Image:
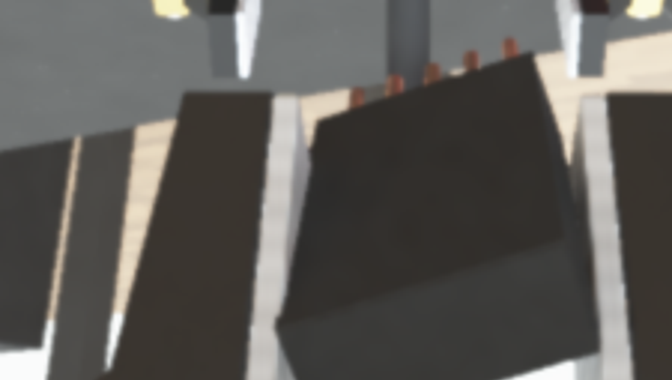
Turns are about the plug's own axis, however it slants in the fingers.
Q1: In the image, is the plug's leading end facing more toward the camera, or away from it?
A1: away
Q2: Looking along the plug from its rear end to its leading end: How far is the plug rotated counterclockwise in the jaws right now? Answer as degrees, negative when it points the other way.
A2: 18.9
